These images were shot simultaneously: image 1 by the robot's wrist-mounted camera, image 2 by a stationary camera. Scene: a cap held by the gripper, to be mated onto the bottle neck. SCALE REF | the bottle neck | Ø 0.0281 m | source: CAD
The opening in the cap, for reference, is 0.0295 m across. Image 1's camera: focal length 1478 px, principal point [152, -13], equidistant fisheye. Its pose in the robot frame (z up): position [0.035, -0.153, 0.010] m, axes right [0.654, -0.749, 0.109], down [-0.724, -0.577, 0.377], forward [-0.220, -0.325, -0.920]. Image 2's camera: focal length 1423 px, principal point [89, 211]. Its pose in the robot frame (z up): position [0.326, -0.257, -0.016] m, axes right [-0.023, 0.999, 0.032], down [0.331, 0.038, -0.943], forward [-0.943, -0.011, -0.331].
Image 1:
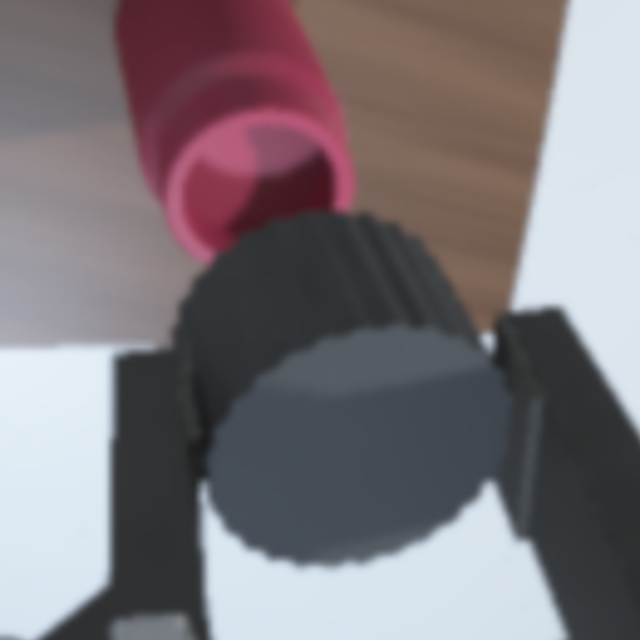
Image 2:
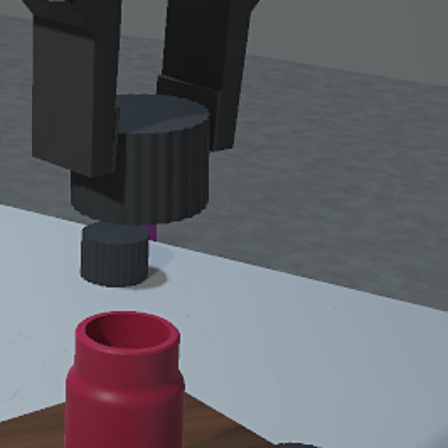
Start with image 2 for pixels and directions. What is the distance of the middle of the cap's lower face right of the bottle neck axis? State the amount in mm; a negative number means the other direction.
1.5
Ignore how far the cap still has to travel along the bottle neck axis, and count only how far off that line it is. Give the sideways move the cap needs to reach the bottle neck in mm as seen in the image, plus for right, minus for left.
-1.5 mm
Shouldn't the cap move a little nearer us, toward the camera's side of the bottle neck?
No
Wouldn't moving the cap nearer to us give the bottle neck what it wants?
No
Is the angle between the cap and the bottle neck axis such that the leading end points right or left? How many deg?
2° right
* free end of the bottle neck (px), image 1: [260, 194]
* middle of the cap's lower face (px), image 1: [311, 331]
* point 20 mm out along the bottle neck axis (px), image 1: [286, 270]
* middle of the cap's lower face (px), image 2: [139, 201]
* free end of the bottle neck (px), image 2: [127, 330]
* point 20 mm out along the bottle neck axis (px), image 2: [130, 260]
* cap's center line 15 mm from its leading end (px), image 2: [139, 145]
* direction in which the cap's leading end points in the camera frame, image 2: [0.01, 0.94, 0.35]
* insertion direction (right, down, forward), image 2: [-0.03, 0.94, 0.33]
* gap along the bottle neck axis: 37.1 mm
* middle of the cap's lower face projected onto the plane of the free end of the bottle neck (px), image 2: [133, 333]
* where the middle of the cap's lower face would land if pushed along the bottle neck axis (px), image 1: [259, 182]
